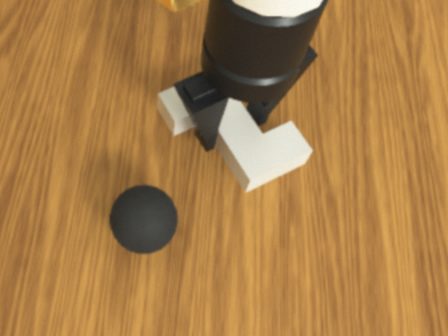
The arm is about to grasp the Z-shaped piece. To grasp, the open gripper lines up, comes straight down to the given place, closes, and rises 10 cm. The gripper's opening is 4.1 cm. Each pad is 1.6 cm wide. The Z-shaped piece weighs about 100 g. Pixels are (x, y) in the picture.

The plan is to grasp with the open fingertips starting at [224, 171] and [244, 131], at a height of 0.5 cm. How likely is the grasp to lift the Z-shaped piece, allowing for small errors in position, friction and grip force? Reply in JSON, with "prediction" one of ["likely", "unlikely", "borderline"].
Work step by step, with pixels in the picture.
Way in: a finger hits the Z-shaped piece at [242, 108].
Answer: {"prediction": "unlikely"}
